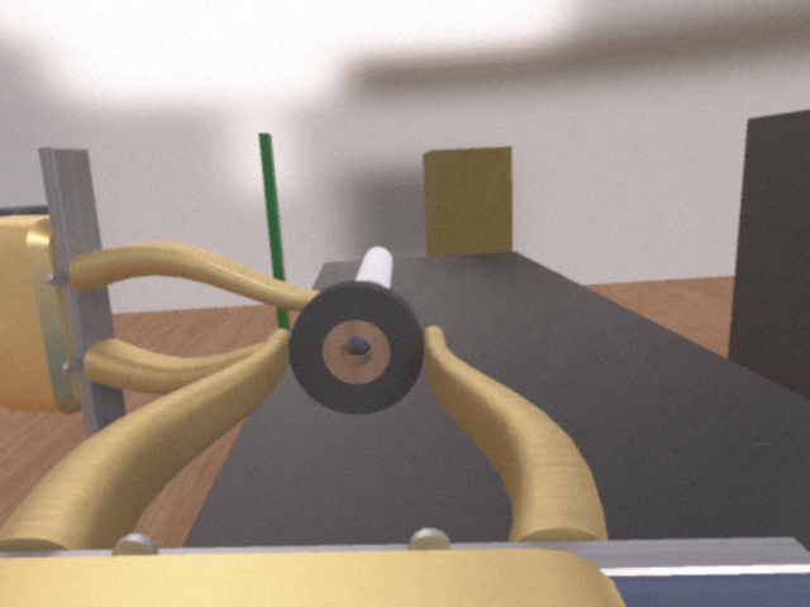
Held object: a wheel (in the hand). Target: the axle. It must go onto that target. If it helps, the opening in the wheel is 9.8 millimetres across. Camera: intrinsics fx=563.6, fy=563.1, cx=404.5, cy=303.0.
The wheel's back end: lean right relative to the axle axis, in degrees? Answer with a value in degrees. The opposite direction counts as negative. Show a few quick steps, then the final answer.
Leading end at (358, 343)
10 mm back along its center line: (356, 353)
If it were straight, that would be at (356, 353)
The difference has a component of 0.1 px right
At about 3.32 px/mm, that's 0.1 / 3.32 = 0.0 mm
Its back end leans asin(0.0 / 10) = 0° that way
Final answer: 0
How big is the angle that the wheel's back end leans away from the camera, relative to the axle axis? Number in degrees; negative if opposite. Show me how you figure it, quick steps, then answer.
Leading end at (358, 343)
10 mm back along its center line: (356, 353)
If it were straight, that would be at (356, 353)
The difference has a component of 0.1 px farther from the camera
At about 3.14 px/mm, that's 0.1 / 3.14 = 0.0 mm
Its back end leans asin(0.0 / 10) = 0° that way
Final answer: 0
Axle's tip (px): (359, 342)
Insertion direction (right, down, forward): [-0.01, -0.24, 0.97]
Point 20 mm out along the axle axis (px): (353, 363)
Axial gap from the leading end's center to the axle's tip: 1.8 mm
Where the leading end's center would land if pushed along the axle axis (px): (359, 341)
